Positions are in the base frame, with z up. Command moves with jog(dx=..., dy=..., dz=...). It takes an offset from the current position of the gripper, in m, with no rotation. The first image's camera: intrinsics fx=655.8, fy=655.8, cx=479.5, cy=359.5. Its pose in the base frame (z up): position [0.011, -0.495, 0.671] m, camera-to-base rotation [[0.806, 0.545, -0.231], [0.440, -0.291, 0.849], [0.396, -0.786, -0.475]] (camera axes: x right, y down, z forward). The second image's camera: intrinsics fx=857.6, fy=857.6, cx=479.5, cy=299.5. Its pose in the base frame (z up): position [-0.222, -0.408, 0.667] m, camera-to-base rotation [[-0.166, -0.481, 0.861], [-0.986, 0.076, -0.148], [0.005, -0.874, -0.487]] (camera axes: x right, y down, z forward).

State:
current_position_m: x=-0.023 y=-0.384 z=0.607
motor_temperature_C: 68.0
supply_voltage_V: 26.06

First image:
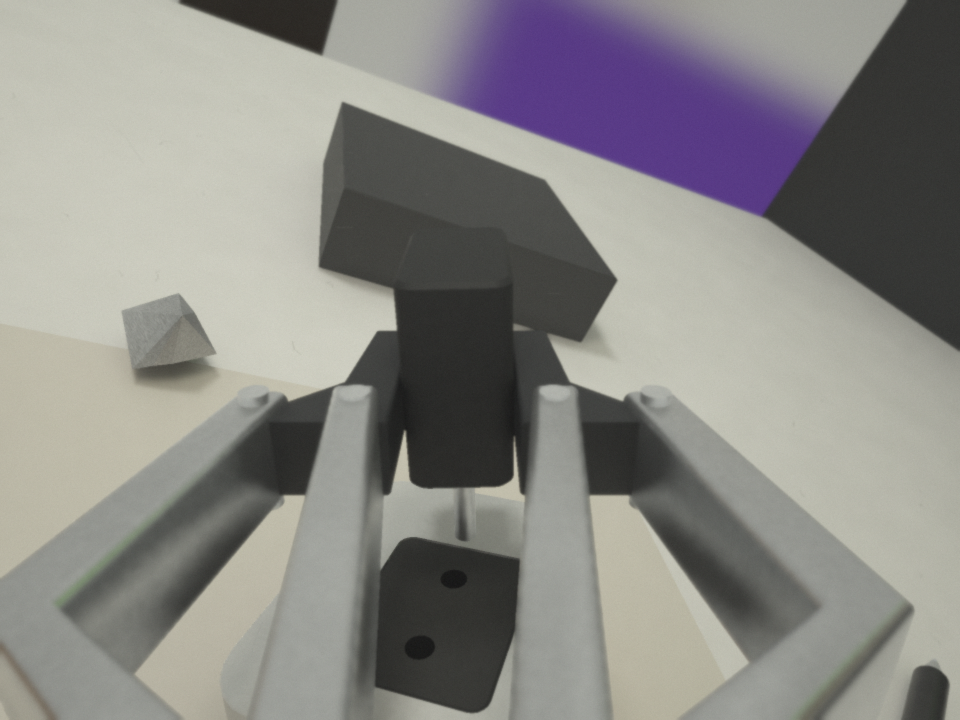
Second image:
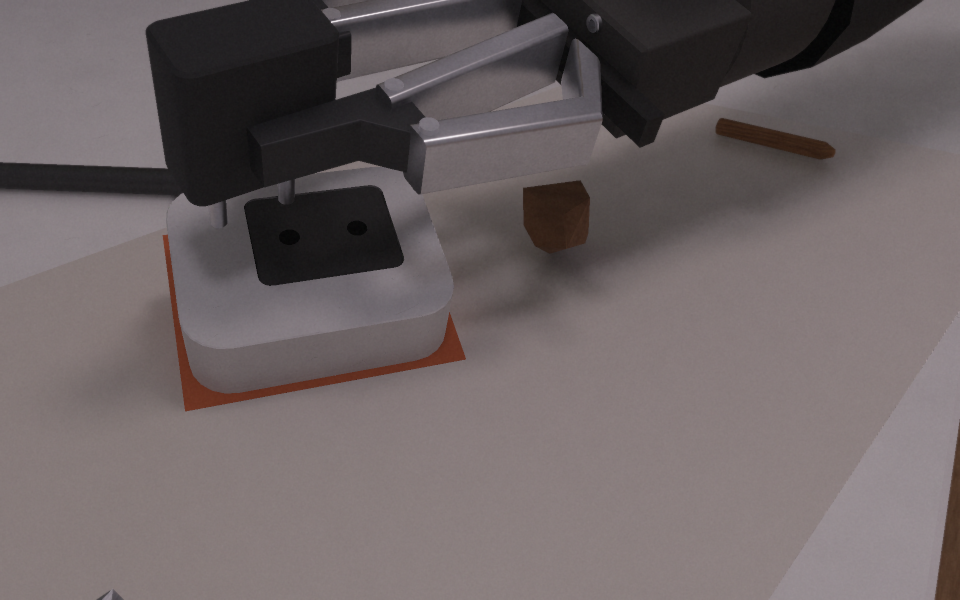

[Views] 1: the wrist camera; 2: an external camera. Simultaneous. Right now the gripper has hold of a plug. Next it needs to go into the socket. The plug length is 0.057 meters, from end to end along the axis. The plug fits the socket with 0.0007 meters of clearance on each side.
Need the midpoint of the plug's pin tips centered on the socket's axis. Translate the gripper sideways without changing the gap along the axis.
jog(dx=0.003, dy=-0.018, dz=0.000)
